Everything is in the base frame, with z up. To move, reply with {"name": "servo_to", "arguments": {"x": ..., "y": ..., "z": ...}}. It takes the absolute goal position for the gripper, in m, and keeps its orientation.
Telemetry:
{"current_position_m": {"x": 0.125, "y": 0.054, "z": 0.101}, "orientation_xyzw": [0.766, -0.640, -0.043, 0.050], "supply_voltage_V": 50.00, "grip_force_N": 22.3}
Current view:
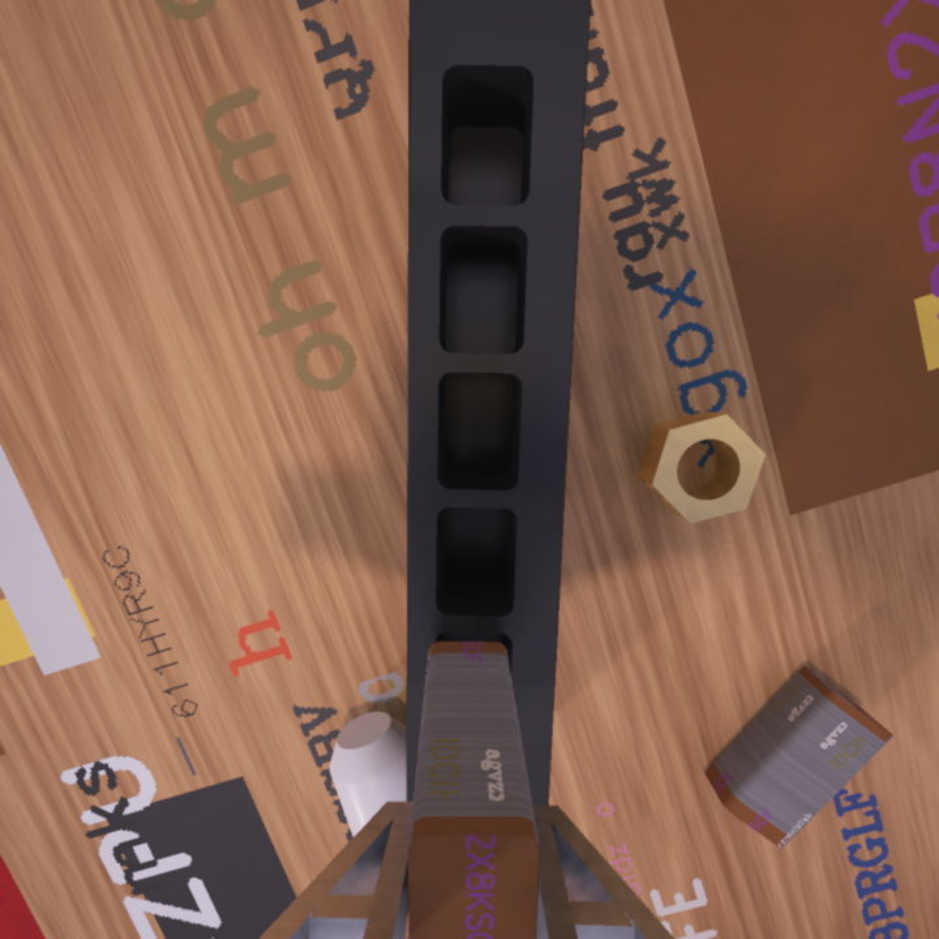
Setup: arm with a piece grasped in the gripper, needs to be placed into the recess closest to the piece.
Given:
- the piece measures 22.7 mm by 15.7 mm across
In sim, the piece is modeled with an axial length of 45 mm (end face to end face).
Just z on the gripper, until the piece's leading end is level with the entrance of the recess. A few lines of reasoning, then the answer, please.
Now at {"x": 0.125, "y": 0.054, "z": 0.101}
Move by {"x": 0.000, "y": 0.000, "z": -0.006}
x: 0.125 + 0.000 = 0.125
y: 0.054 + 0.000 = 0.054
z: 0.101 - 0.006 = 0.095
Final answer: {"name": "servo_to", "arguments": {"x": 0.125, "y": 0.054, "z": 0.095}}

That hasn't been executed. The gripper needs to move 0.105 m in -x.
{"name": "servo_to", "arguments": {"x": 0.020, "y": 0.054, "z": 0.101}}
